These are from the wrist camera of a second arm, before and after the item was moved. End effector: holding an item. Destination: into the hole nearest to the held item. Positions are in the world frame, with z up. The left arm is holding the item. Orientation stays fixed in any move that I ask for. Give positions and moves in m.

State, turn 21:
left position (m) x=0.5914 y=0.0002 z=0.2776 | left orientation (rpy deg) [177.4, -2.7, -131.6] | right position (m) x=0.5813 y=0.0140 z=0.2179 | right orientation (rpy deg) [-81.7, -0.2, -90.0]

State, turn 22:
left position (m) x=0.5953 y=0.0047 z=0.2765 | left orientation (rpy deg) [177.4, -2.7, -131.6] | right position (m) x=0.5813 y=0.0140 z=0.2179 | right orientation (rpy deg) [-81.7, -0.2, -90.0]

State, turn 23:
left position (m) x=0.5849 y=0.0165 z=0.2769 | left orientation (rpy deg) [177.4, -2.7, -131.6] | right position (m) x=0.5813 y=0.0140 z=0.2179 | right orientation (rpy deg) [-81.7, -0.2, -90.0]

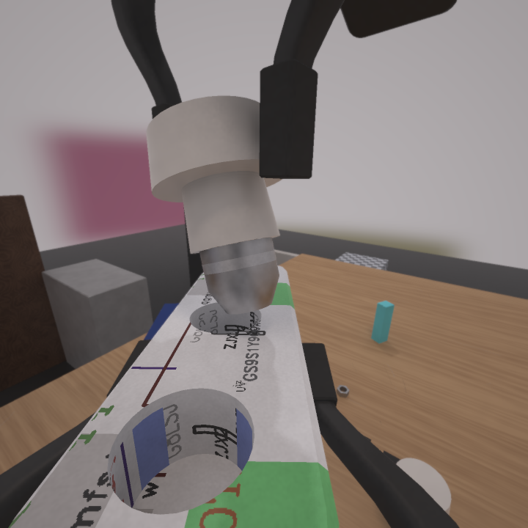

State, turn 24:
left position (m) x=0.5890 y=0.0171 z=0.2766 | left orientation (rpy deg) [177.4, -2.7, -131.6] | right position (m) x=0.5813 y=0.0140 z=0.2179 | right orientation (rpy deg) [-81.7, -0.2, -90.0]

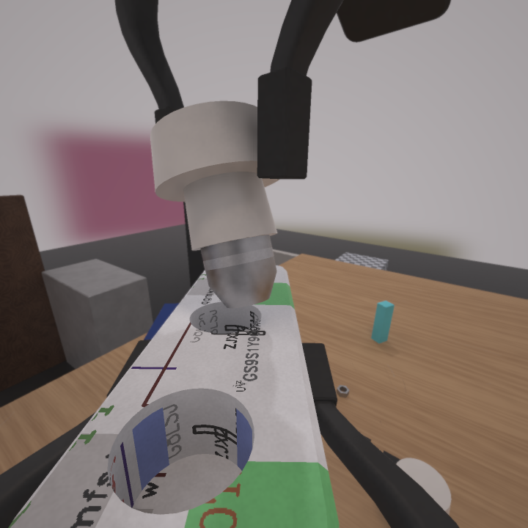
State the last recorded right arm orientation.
[-81.7, -0.2, -90.0]
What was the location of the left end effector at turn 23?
x=0.5849 y=0.0165 z=0.2769
